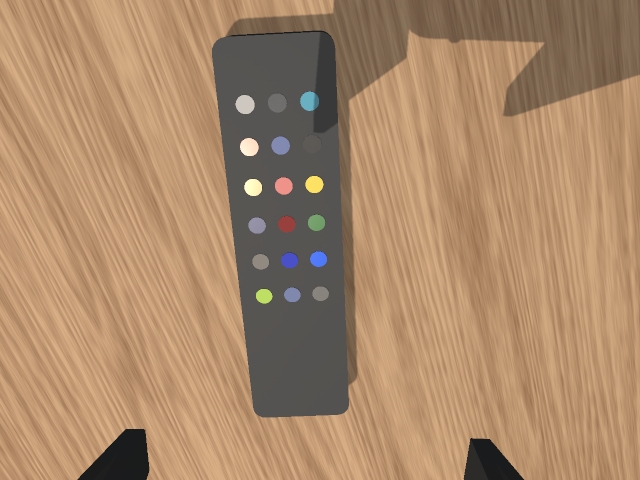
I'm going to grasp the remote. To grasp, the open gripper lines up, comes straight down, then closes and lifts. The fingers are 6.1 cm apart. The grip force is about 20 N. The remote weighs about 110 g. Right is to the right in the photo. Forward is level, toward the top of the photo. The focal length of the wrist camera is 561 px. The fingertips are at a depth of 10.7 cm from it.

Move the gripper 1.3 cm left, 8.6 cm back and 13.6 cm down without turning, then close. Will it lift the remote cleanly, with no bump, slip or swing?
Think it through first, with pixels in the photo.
Open fingertips: (223, 385) and (352, 389)
Their height above the table: 1.0 cm
Way in: clear.
The fingers overlap it by 0.8 cm from their tips.
Width at the pads: 4.4 cm
Once gripped, the pads press on it head-on.
Weight: about 110 g
Center of mass: (290, 243), 7.3 cm horizontally from the middle of where it's gripped
The pads can hold that.
Answer: Yes.

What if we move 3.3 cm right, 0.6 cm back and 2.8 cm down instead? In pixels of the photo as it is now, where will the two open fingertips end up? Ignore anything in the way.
(321, 384) and (572, 391)
